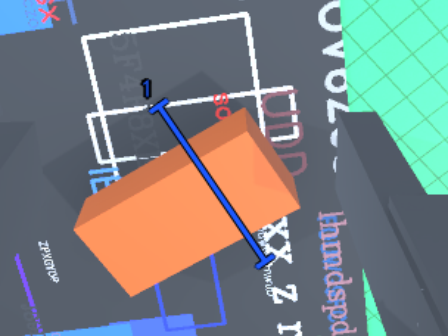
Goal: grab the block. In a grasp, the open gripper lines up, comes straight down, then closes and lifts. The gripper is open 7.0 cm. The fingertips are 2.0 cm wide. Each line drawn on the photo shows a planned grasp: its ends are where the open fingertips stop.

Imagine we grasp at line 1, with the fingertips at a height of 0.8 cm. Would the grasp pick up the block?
Yes
